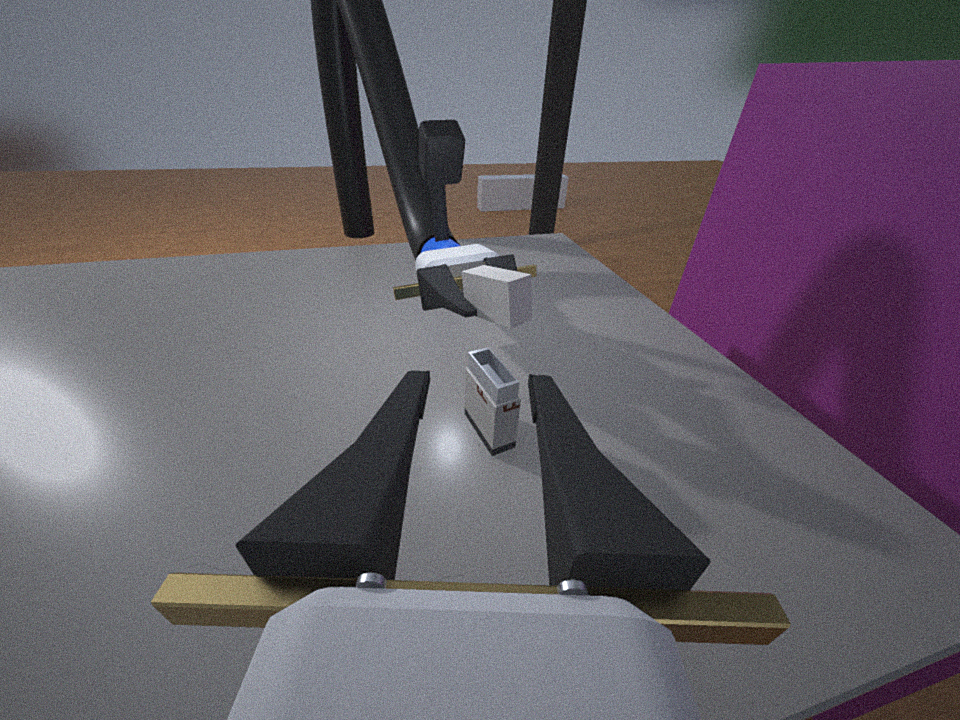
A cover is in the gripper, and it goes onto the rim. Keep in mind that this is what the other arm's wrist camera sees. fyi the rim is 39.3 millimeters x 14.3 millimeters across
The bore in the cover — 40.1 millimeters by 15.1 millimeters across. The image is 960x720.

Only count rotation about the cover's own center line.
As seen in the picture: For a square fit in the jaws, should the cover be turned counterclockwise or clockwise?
clockwise
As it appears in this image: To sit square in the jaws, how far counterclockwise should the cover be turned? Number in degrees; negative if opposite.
-23
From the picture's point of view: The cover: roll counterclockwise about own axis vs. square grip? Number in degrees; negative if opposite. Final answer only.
23
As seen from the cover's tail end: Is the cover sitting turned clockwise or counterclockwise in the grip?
counterclockwise
